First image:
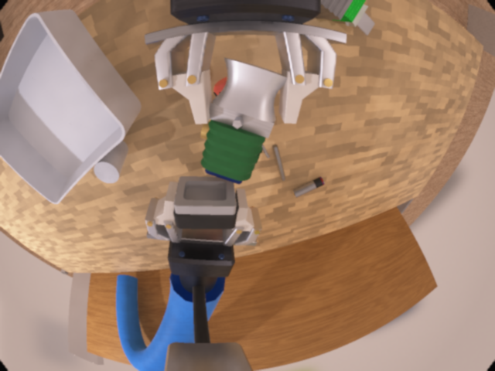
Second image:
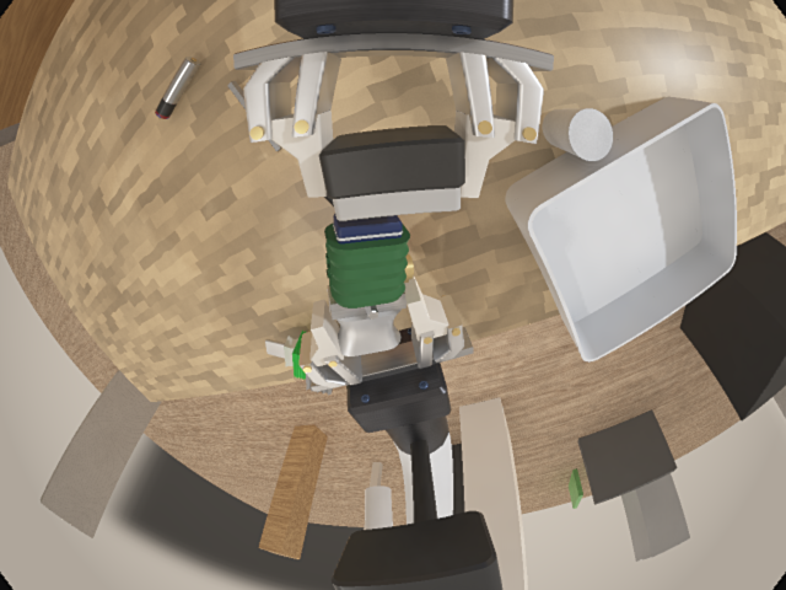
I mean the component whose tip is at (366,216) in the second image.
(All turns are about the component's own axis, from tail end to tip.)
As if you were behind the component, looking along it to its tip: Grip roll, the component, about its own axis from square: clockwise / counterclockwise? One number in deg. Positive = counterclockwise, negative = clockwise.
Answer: -10
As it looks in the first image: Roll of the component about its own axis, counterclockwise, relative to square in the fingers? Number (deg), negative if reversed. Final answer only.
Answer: -10
